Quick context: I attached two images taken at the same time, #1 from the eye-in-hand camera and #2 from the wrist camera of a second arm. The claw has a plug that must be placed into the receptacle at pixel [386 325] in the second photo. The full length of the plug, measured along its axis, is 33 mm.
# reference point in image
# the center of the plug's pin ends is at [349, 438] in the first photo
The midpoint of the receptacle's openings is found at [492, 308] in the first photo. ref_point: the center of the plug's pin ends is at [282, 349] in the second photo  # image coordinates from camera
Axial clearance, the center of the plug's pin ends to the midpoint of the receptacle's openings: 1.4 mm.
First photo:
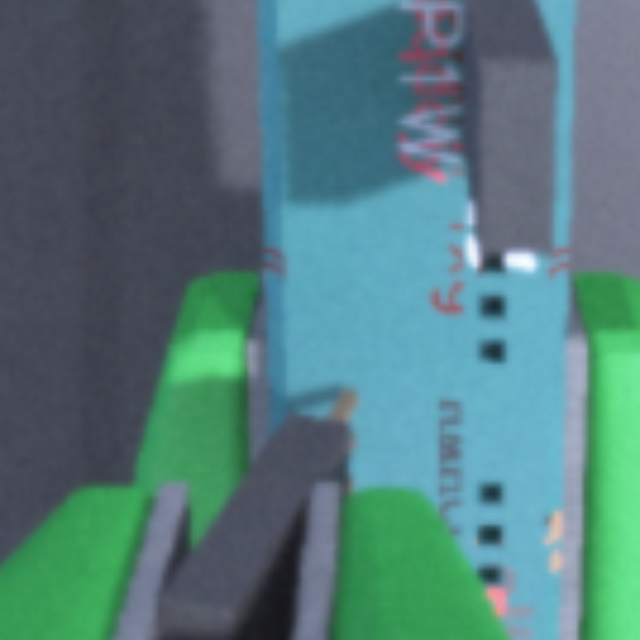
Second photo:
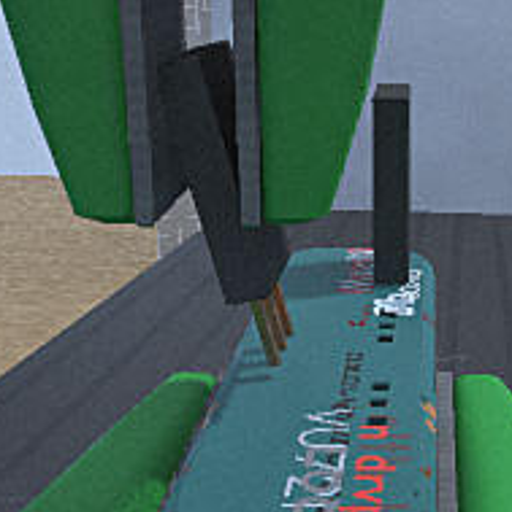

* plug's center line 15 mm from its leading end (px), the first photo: [288, 539]
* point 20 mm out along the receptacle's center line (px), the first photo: [507, 428]
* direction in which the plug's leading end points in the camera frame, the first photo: [0.27, -0.29, 0.92]
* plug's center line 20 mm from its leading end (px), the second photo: [228, 172]
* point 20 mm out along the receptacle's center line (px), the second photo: [385, 158]
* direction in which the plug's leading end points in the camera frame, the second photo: [0.24, 0.94, 0.25]
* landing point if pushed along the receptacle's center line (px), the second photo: [282, 361]
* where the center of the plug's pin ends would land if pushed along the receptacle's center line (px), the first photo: [349, 430]
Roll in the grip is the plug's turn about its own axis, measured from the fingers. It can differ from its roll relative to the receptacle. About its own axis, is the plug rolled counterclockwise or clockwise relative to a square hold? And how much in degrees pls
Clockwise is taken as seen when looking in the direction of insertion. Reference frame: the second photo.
clockwise, 3°
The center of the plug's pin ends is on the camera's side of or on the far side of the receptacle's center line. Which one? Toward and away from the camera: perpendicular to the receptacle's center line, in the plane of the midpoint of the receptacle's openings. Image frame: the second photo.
camera's side
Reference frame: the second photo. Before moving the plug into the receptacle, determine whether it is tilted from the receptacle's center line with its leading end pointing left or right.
right
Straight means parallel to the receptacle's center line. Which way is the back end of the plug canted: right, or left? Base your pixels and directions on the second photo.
It's canted left.
